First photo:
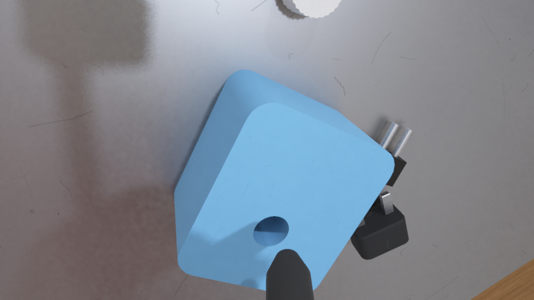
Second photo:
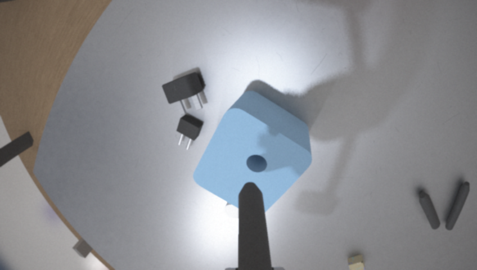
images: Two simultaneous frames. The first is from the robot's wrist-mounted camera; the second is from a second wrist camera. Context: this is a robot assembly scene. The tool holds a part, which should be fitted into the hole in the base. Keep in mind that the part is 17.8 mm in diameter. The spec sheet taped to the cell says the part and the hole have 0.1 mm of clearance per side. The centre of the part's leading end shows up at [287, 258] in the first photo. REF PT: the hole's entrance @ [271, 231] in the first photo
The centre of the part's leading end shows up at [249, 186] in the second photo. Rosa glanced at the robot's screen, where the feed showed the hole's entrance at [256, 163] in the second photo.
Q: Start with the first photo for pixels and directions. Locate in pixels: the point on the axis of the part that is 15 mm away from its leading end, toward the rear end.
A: [289, 285]

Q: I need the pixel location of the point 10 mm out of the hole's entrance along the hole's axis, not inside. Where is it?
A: [276, 244]

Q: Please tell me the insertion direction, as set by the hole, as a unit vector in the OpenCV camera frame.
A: [-0.25, -0.42, 0.87]

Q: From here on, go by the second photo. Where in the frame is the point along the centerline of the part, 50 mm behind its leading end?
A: [253, 240]

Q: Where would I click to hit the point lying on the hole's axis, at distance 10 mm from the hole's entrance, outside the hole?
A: [254, 170]

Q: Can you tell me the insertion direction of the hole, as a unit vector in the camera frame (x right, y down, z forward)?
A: [0.25, -0.43, 0.87]

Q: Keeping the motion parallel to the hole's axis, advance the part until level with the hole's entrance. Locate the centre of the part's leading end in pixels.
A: [255, 168]

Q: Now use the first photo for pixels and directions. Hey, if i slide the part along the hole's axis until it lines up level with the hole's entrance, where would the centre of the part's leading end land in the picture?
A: [271, 223]

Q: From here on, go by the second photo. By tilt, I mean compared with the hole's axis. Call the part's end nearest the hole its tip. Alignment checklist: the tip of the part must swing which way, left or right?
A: right

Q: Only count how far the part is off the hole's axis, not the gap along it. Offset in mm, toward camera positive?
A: -5 mm

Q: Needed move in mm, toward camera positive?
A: 5 mm

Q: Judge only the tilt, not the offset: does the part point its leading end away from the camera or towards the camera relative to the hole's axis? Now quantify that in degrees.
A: Away, 3.2°

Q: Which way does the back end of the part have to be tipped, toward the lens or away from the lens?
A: Away from the lens
